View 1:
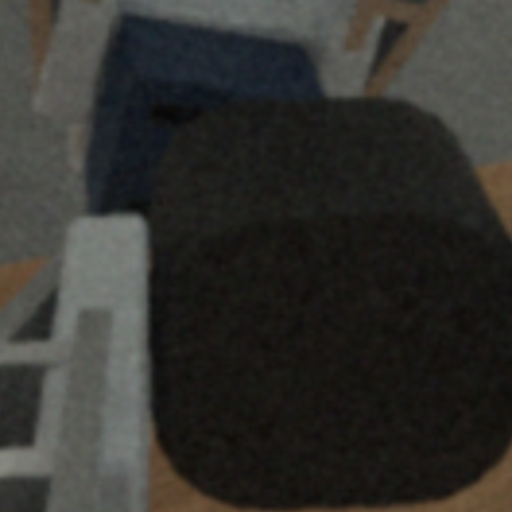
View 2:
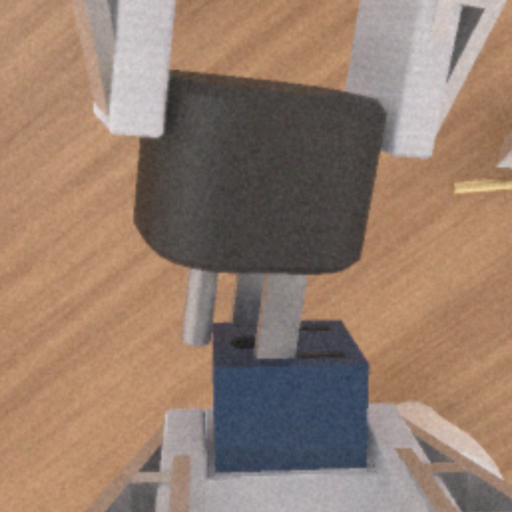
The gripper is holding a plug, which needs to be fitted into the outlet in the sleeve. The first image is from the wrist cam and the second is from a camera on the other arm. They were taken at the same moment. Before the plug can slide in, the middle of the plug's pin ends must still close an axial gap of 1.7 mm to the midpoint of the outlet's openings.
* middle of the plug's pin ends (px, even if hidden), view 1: (296, 164)
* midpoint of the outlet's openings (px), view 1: (211, 173)
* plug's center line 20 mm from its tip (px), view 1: (315, 246)
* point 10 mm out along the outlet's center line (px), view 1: (224, 221)
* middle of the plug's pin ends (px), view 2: (230, 341)
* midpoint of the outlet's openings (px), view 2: (283, 341)
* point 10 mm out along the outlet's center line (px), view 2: (283, 283)
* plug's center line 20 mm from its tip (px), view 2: (246, 222)
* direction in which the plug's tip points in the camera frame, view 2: [-0.12, 0.96, 0.26]
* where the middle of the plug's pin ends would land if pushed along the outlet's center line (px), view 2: (230, 351)
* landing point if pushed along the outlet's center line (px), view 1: (293, 157)
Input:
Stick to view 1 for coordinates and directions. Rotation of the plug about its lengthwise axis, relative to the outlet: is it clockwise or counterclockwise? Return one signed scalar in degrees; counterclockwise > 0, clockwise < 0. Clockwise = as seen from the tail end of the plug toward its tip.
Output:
15
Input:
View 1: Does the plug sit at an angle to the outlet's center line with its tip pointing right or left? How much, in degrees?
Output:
4° right
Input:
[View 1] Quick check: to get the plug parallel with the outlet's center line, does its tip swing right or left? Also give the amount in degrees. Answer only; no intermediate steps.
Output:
4° left
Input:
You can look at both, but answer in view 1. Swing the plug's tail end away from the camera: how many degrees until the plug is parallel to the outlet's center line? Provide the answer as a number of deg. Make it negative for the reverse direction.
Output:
8
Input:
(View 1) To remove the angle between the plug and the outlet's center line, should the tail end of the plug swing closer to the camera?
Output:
no
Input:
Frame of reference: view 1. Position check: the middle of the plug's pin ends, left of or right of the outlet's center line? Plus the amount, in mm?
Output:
10 mm right
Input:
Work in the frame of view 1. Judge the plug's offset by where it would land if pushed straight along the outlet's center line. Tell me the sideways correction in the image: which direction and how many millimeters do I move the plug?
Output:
Left, 10 mm
